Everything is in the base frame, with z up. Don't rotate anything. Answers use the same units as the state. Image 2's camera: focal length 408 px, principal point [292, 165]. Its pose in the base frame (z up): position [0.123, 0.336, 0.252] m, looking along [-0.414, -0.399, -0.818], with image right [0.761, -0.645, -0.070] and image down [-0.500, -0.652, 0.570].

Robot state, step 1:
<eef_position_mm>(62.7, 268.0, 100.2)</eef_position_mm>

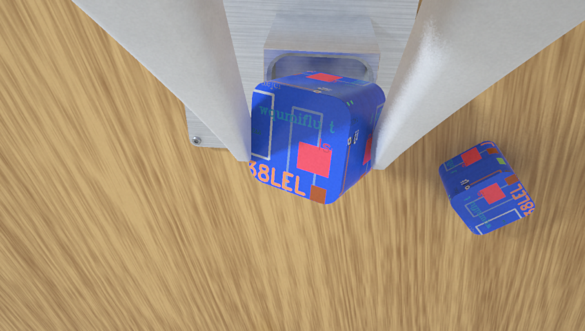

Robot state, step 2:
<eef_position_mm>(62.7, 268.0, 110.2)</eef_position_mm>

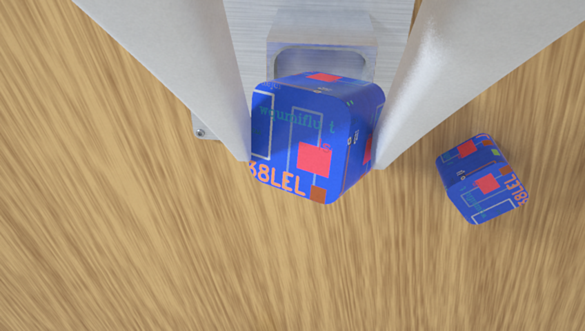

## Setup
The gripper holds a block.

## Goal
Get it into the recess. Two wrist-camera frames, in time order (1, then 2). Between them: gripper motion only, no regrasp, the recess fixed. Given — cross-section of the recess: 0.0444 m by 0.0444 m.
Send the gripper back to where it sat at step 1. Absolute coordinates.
(62.7, 268.0, 100.2)
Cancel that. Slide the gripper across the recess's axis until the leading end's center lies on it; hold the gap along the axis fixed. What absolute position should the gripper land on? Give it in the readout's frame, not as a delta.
(57.9, 274.9, 110.2)
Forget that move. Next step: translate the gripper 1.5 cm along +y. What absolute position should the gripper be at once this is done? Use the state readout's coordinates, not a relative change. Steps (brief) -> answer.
Now at (62.7, 268.0, 110.2)
Move by (0.0, 15.0, 0.0)
x: 62.7 + 0.0 = 62.7
y: 268.0 + 15.0 = 283.0
z: 110.2 + 0.0 = 110.2
So: (62.7, 283.0, 110.2)
